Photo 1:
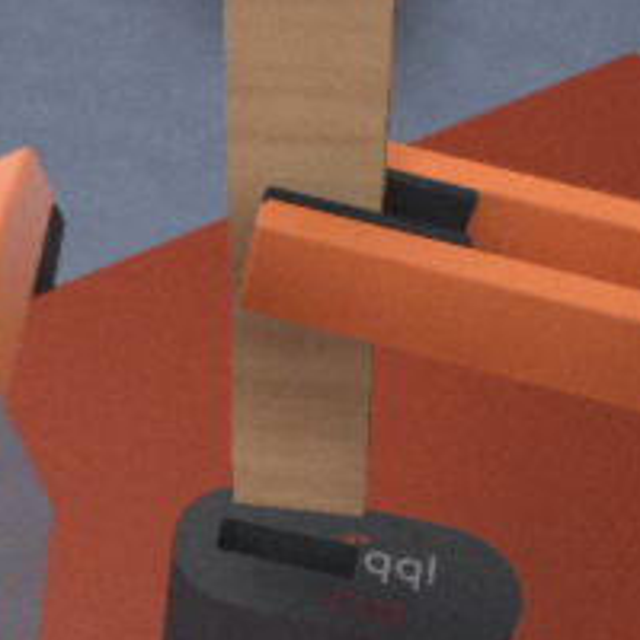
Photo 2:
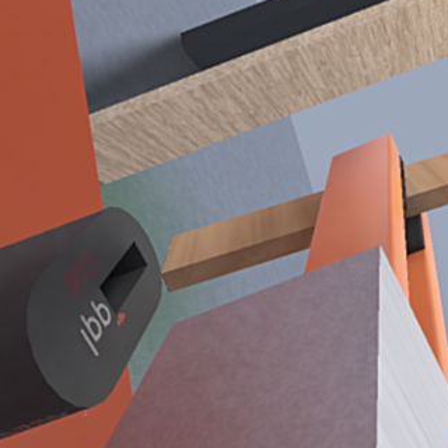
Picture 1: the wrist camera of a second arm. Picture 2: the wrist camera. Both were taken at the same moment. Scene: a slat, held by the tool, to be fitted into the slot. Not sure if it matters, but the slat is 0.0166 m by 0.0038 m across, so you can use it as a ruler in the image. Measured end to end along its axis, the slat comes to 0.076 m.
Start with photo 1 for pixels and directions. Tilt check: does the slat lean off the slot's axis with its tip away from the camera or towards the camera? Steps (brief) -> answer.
If it were straight, the slat would be seen about 43° from end-on
It's seen about 50° from end-on
Its rear end leans 50 - 43 = 7° away from the camera, so its tip points towards the camera
Final answer: Towards
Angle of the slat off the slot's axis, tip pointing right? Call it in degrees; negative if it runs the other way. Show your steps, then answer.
Tip at (299, 500)
50 mm back along its center line: (306, 143)
If it were straight, that would be at (367, 175)
The difference has a component of 66.9 px left
At about 9.63 px/mm, that's 66.9 / 9.63 = 6.9 mm
Its rear end leans asin(6.9 / 50) = 8° that way, so its tip points right
Final answer: 8
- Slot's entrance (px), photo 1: (287, 547)
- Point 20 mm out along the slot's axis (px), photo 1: (309, 443)
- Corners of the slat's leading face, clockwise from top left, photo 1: (238, 484), (366, 498), (362, 517), (233, 503)
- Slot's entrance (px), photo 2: (125, 275)
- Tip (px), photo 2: (170, 262)
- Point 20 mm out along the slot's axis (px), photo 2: (225, 238)
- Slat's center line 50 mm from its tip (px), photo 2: (427, 183)
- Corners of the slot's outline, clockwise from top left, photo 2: (134, 240), (148, 265), (115, 315), (98, 287)
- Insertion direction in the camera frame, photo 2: [-0.94, 0.34, 0.06]
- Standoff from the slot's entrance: 8.8 mm
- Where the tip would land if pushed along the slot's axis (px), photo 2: (126, 278)
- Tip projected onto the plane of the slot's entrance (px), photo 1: (290, 544)
